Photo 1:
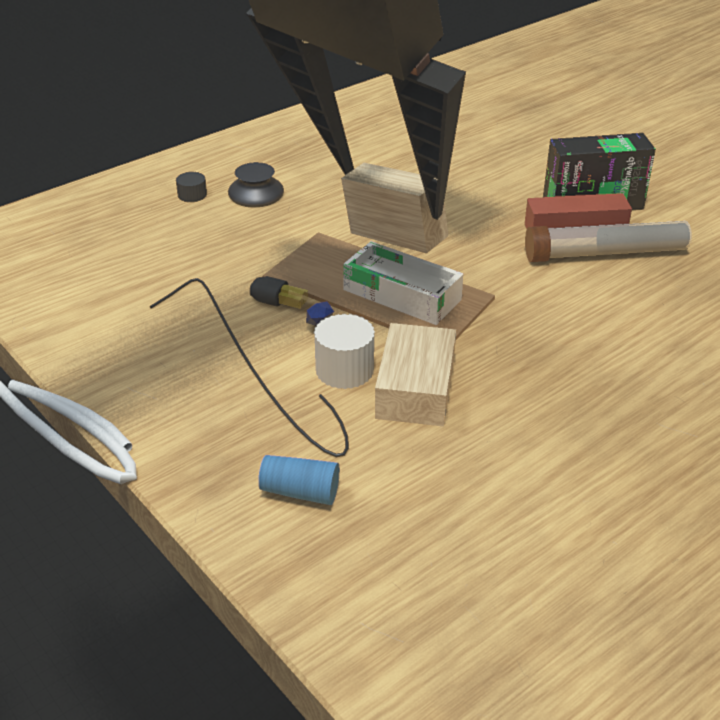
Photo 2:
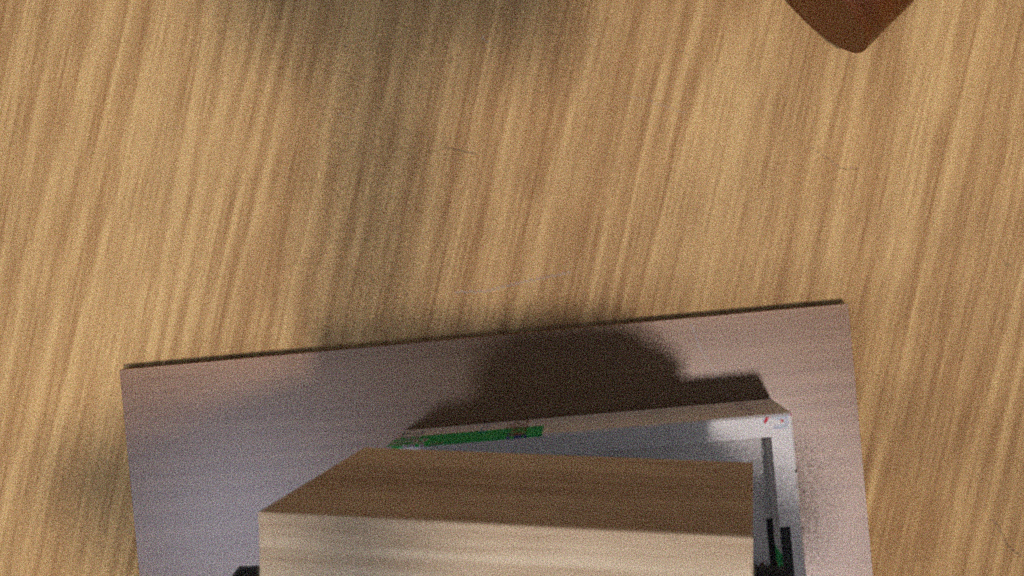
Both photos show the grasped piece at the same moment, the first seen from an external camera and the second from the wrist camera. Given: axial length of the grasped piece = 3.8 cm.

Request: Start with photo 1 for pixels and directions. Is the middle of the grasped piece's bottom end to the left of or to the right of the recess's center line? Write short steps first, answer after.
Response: Leading end at [398, 234], recess at [403, 268]
Gap along the axis ≈ 19.7 mm
Pushed straight in, it lands at [398, 261]
Its miss has a component of 5.2 px to the left
Scale that way ≈ 1.62 px/mm
Offset = 5.2 / 1.62 = 3.2 mm
Answer: Left

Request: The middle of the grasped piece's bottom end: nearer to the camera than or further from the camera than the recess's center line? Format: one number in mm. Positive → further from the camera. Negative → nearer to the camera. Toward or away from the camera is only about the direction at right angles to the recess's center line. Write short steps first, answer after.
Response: Photo 1: leading end at [398, 234], recess at [403, 268]
Photo 2: leading end at [552, 528], recess at [595, 524]
Let g be the gap along the axis, d the offset away from photo 1's camera, and s the offset to the right in photo 1
s ≈ -3.2 mm
In photo 1 it looks 20.2 mm out along the axis: 0.83 g + 0.56 d = 20.2
In photo 2 it looks 0.3 mm out along the axis: 0.22 g - 0.82 d - 0.52 s = 0.3
Solving: g = 19.7 mm, d = 6.9 mm
Answer: +6.9

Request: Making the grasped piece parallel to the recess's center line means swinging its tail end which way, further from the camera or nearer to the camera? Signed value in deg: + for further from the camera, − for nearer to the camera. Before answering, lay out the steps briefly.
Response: If it were straight, the grasped piece would be seen about 58° from end-on
It's seen about 61° from end-on
Its tail end leans 61 - 58 = 3° further from the camera, so its leading end points nearer to the camera
Answer: -3

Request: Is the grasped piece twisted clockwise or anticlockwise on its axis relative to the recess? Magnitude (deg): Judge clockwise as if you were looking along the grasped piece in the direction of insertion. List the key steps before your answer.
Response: Across its leading end, its midline runs from [361, 225] to [437, 244]
Matched to the recess, that would run from [359, 227] to [440, 242]
So it's rolled about 5° clockwise
Answer: Clockwise, 5 degrees
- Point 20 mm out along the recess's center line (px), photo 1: [403, 240]
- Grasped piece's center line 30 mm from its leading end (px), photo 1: [392, 190]
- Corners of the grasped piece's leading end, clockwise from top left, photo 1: [350, 233], [372, 217], [448, 236], [426, 253]
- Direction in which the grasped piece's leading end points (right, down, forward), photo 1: [0.15, 0.80, 0.58]
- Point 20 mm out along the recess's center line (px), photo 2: [597, 554]
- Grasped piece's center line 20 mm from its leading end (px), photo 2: [525, 570]
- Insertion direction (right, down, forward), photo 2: [0.06, -0.02, 1.00]
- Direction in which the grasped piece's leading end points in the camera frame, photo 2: [0.21, -0.07, 0.98]
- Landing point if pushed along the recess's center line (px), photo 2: [555, 501]
